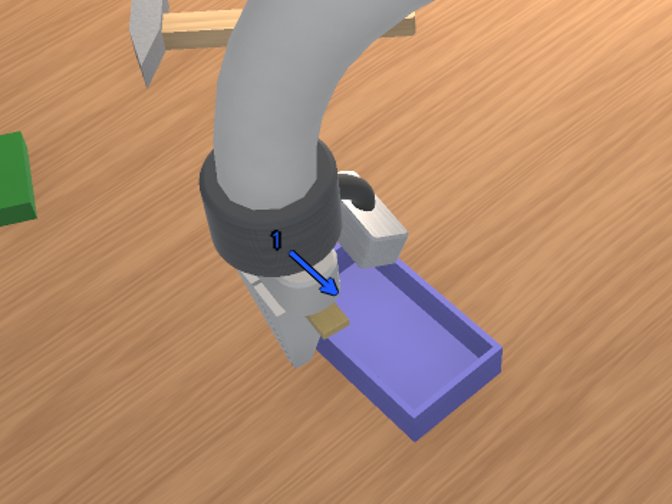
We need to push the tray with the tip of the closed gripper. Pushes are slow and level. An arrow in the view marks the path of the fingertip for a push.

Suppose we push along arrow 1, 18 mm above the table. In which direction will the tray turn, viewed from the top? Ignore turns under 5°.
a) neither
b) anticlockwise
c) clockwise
a
